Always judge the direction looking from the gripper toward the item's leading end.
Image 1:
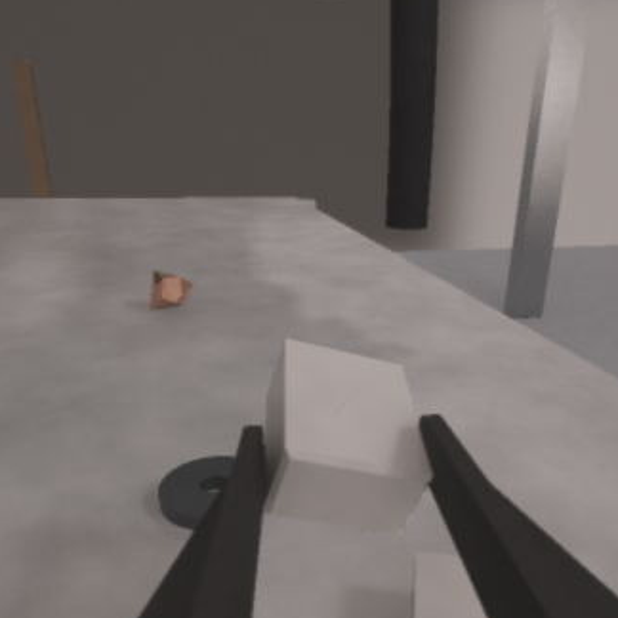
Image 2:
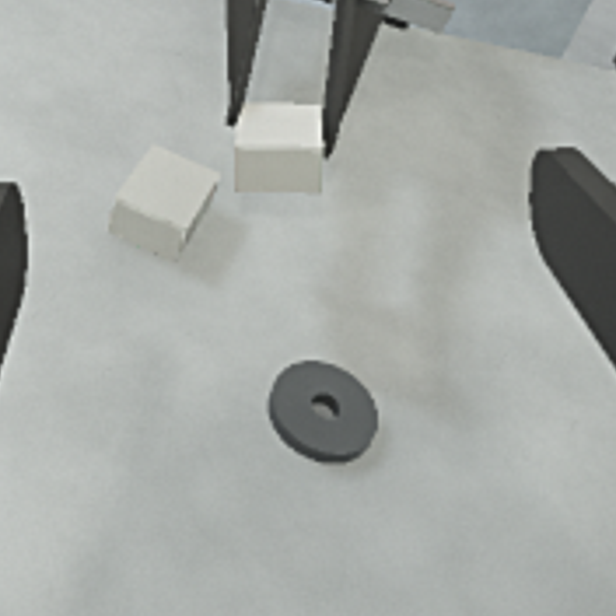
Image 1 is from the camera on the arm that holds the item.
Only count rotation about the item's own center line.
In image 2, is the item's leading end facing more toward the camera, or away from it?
toward
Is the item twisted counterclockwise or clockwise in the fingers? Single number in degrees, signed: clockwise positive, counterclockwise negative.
19
